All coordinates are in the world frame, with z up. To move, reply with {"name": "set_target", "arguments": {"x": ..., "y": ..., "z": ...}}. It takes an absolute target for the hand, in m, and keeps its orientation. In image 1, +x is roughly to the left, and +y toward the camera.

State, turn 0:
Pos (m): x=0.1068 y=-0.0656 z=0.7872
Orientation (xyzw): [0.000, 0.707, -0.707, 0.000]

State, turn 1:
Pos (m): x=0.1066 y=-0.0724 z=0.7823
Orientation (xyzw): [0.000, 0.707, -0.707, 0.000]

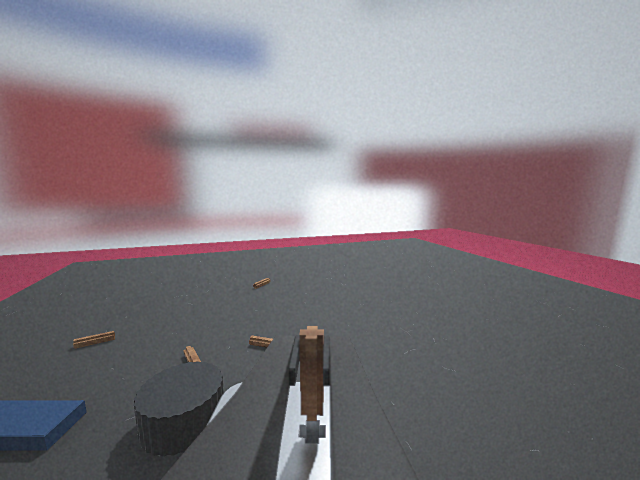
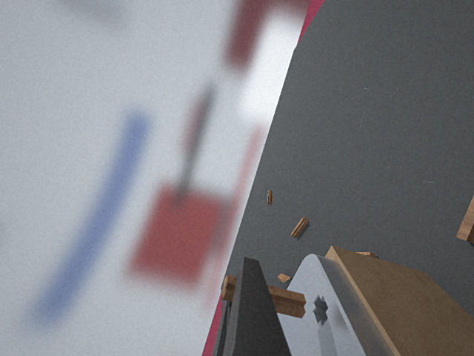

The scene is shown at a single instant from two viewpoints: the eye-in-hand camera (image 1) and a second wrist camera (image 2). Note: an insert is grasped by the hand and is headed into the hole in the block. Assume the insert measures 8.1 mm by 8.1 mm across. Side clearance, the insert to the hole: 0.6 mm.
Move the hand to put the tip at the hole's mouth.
{"name": "set_target", "arguments": {"x": 0.1067, "y": -0.0724, "z": 0.7740}}
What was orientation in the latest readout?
[0.000, 0.707, -0.707, 0.000]
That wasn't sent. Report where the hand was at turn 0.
x=0.1068 y=-0.0656 z=0.7872
